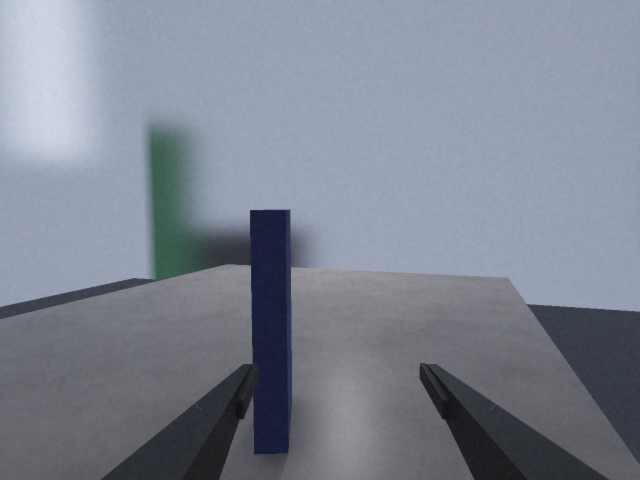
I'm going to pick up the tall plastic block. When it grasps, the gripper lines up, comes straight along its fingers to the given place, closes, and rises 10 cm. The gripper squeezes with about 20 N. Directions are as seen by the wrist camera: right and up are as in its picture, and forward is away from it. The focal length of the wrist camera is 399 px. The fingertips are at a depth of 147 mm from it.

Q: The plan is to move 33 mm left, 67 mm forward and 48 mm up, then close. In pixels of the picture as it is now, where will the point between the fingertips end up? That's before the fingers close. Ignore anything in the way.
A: (272, 241)

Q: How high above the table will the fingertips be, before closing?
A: 101 mm

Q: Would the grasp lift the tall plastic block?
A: Yes.

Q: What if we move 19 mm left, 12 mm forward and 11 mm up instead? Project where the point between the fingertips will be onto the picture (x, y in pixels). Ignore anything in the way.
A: (290, 333)

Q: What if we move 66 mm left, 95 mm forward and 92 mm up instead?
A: (223, 167)

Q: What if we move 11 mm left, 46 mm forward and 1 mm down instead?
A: (311, 340)

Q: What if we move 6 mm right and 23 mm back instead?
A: (362, 395)

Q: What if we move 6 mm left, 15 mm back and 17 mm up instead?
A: (322, 333)

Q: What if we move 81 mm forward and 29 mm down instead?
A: (332, 375)

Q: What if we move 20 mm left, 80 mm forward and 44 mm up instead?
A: (297, 247)

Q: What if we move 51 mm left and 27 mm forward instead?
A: (219, 350)
